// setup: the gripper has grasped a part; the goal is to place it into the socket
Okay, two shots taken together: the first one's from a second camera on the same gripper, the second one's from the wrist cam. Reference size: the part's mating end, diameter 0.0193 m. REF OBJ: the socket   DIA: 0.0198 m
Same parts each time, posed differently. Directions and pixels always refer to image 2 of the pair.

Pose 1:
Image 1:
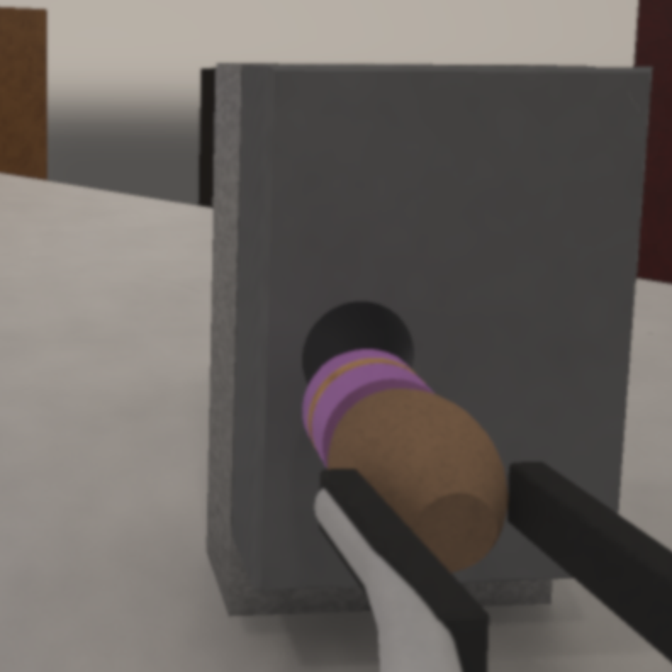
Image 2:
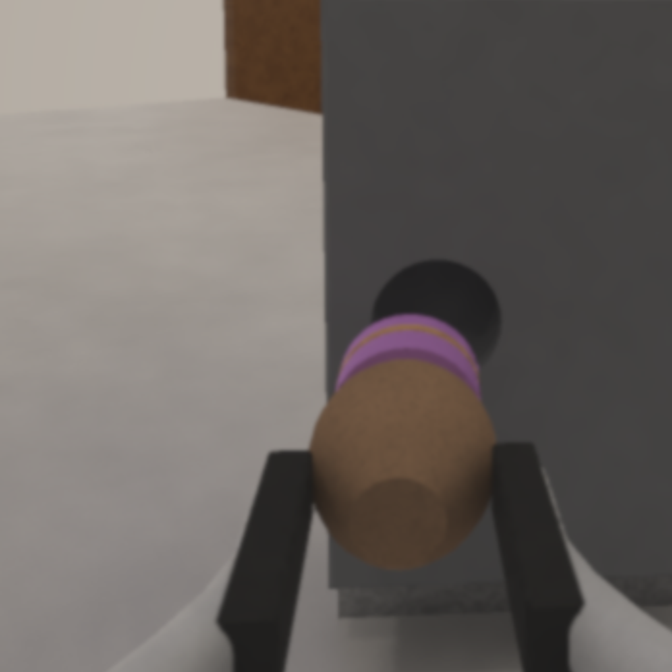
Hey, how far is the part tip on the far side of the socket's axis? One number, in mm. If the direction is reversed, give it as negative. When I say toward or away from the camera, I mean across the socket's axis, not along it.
+3.2
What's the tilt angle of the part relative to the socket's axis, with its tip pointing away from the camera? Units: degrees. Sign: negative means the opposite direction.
-4
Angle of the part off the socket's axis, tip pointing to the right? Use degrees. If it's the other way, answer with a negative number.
+2
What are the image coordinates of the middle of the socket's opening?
(436, 323)
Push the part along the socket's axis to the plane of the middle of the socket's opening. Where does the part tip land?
(411, 344)
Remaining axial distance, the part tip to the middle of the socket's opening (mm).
8.4 mm

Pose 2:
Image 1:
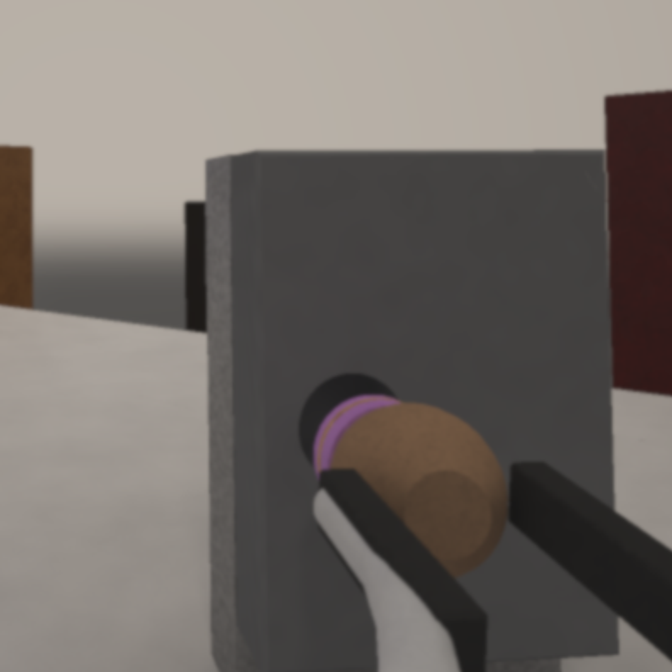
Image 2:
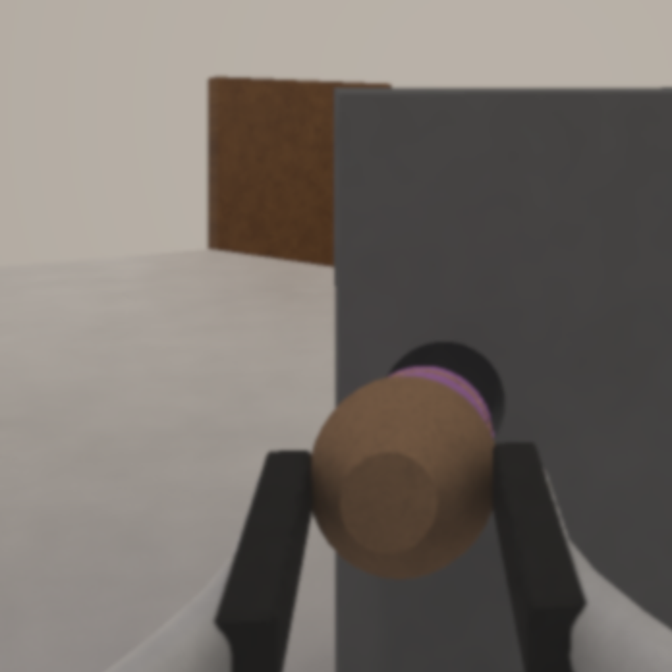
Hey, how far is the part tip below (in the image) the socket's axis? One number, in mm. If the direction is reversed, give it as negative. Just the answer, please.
+0.1
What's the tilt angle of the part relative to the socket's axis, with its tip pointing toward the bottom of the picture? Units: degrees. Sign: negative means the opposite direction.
+5
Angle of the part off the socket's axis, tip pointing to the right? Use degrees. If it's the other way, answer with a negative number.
+8
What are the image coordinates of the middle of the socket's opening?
(442, 404)
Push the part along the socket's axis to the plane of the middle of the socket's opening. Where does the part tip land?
(425, 406)
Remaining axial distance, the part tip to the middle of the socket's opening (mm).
13.7 mm

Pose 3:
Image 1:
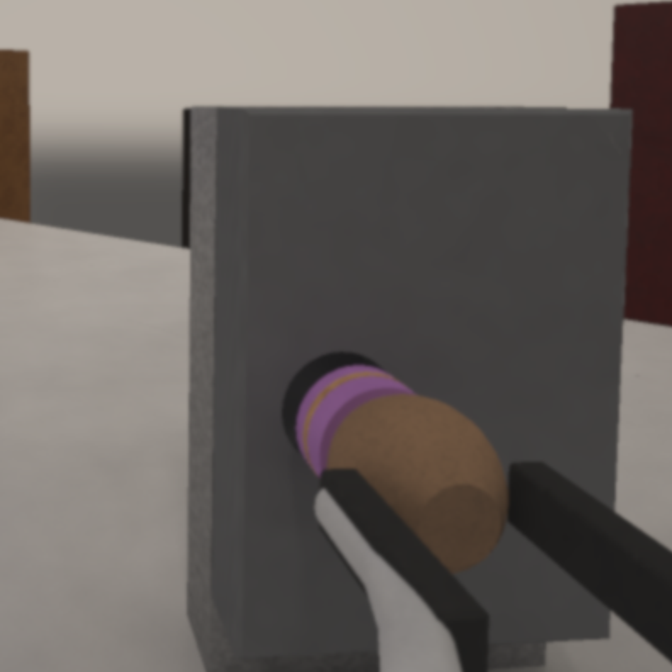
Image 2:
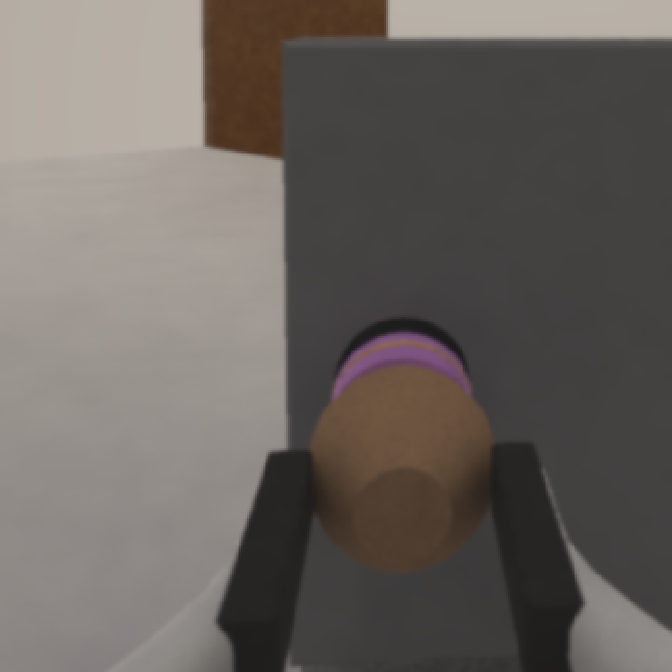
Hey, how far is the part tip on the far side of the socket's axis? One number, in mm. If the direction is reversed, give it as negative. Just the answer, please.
0.0
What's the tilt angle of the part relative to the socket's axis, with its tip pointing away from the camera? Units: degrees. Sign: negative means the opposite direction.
0
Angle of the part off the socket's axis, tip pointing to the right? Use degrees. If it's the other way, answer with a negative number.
0
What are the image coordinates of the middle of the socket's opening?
(402, 383)
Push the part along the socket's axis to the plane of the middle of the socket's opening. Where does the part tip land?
(402, 383)
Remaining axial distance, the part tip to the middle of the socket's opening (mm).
2.1 mm

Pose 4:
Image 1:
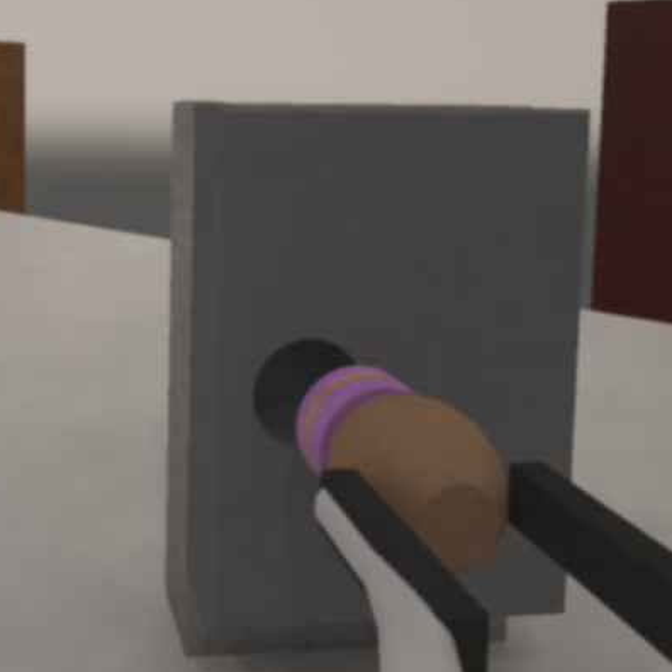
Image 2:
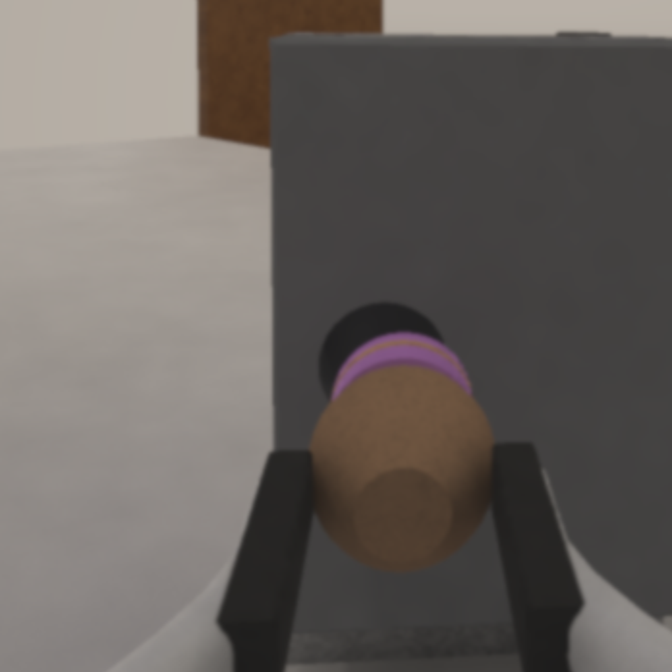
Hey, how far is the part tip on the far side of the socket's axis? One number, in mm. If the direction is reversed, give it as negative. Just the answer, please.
+0.1
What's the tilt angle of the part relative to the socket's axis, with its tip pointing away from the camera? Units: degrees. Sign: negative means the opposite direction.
+1
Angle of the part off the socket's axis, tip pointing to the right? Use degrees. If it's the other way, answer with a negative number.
0
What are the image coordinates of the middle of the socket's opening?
(383, 365)
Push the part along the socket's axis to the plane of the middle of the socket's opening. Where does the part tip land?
(402, 366)
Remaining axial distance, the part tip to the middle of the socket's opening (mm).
9.8 mm
